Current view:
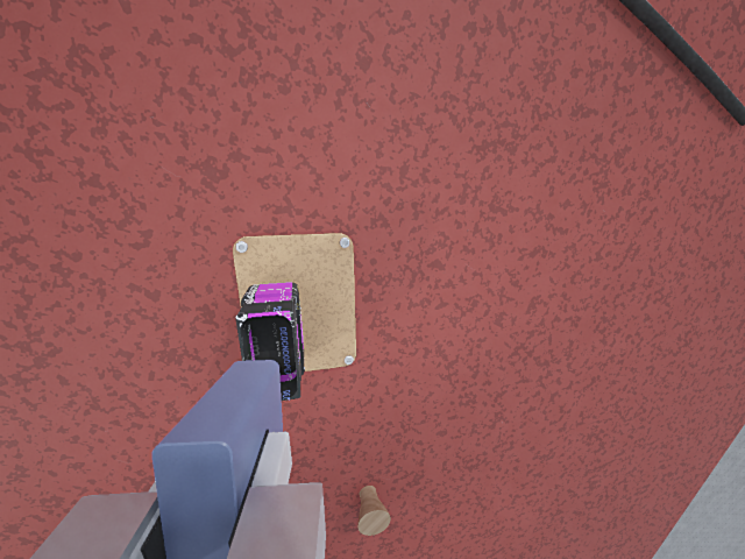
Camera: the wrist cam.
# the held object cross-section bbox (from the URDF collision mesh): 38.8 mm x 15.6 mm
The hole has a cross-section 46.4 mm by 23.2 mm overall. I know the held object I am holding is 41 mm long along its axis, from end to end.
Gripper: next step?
Tilt the held object's tail end 10 degrees to the right and 5 degrees further from the camera, pivoting on its leading end. Move the held object 4.6 mm further from the camera. Then push it straight in.
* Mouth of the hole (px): (270, 359)
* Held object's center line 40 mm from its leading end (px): (201, 523)
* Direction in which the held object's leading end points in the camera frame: [-0.06, -0.17, 0.98]
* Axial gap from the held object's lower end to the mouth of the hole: 44.0 mm
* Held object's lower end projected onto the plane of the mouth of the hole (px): (271, 351)
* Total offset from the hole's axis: 4.6 mm
